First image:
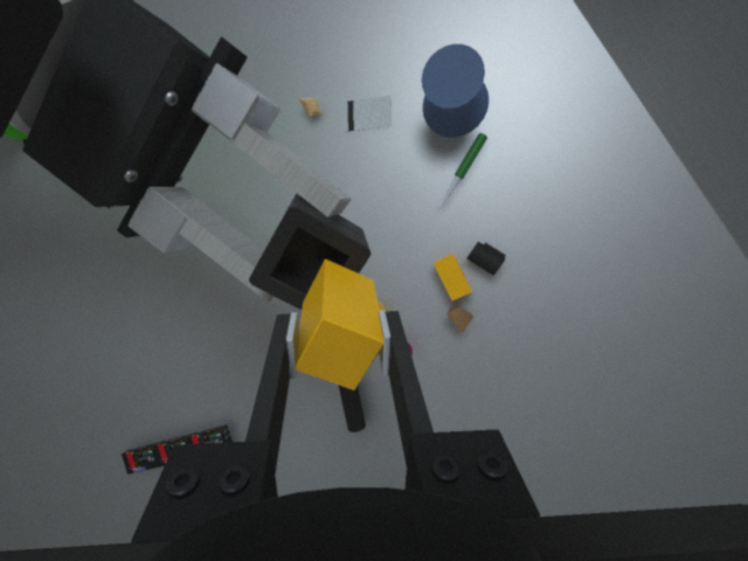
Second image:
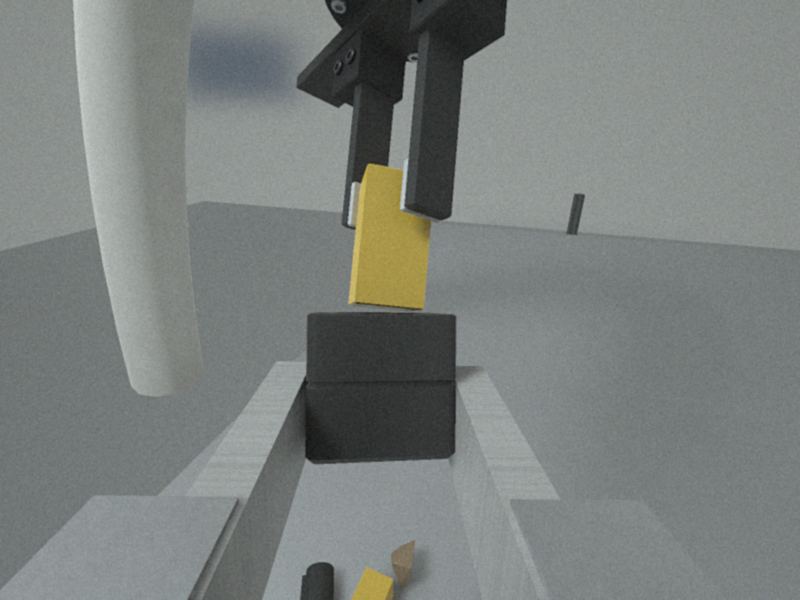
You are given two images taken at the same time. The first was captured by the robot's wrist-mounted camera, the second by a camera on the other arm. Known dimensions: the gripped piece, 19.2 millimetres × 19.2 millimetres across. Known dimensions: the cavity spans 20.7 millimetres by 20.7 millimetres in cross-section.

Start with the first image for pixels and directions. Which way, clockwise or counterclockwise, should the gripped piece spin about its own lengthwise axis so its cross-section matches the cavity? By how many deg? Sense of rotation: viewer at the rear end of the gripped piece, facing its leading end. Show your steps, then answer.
Across its leading end, its midline runs from (315, 281) to (359, 299)
Matched to the cavity, that would run from (316, 279) to (358, 301)
So it's rolled about 5° counterclockwise
Final answer: clockwise, 5 degrees

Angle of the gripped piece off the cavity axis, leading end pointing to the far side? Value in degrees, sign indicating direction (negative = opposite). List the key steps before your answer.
If it were straight, the gripped piece would be seen about 23° from end-on
It's seen about 28° from end-on
Its rear end leans 28 - 23 = 5° to the far side, so its leading end points to the near side
Final answer: -5

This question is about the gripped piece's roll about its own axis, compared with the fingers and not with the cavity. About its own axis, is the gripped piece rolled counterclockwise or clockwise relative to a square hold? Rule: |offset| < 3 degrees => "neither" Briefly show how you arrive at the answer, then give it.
Across its leading end, its midline runs from (315, 281) to (359, 299)
Square in the fingers, that would run from (313, 291) to (362, 290)
So it's rolled about 27° clockwise
Final answer: clockwise

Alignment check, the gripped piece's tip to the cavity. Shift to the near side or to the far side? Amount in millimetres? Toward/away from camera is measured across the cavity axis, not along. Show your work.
The first image: leading end at (337, 290), cavity at (310, 267)
The second image: leading end at (383, 307), cavity at (378, 312)
Let g be the gap along the axis, d the offset away from the first image's camera, and s the offset to the right in the first image
s ≈ 10.4 mm
In the first image it looks 7.0 mm out along the axis: 0.34 g + 0.94 d - 0.11 s = 7.0
In the second image it looks 1.5 mm out along the axis: 1.0 g + 0.01 d + 0.01 s = 1.5
Solving: g = 1.3 mm, d = 8.2 mm
Final answer: near side, 8.2 mm
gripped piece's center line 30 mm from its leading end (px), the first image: (338, 338)
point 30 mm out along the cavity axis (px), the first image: (305, 302)
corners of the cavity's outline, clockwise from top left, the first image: (298, 228), (349, 257), (320, 302), (270, 276)
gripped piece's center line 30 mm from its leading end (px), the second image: (392, 208)
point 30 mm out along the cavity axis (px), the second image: (379, 198)
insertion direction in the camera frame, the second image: [-0.01, 1.00, -0.02]
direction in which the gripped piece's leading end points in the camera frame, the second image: [-0.09, 0.99, -0.07]
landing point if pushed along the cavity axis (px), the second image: (383, 312)
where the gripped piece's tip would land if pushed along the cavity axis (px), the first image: (337, 289)
